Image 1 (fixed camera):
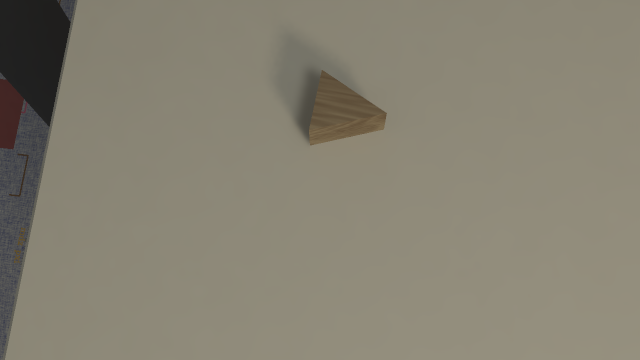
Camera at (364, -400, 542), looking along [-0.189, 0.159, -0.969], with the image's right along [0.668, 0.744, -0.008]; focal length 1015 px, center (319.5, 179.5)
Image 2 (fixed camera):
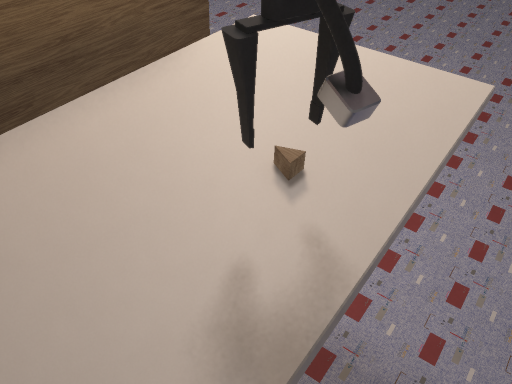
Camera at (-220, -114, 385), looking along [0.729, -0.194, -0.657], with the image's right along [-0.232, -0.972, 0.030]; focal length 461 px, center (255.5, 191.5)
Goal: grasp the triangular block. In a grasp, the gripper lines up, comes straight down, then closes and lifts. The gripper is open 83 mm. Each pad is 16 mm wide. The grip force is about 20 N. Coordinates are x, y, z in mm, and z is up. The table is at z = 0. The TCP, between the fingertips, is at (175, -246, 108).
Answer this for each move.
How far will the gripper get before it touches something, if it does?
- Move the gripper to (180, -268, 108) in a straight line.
All the way
